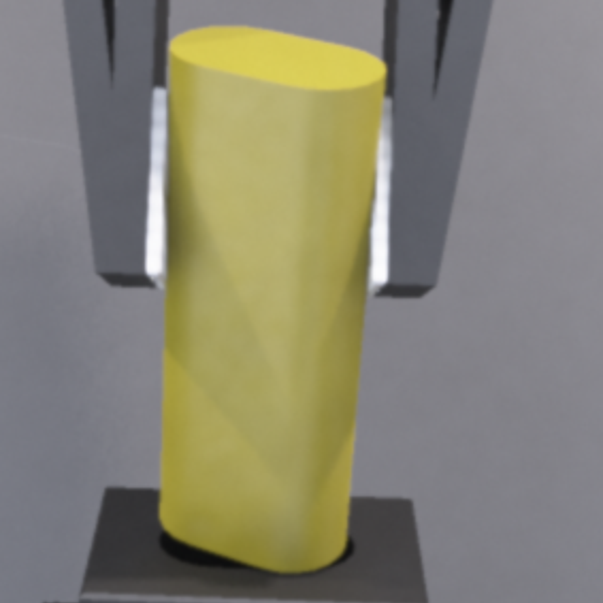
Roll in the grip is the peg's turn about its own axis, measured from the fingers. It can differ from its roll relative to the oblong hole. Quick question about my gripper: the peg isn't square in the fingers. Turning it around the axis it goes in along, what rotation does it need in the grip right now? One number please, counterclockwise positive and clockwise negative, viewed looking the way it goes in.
26°
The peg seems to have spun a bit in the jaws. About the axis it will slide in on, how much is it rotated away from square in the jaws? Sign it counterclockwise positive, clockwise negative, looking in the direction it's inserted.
-26°
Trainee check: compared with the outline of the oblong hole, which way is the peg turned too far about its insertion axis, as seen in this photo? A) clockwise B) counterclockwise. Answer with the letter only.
A
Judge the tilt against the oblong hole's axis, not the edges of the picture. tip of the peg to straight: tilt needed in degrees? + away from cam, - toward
-9°
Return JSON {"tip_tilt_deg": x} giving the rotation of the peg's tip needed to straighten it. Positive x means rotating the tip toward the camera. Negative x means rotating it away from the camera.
{"tip_tilt_deg": 9}
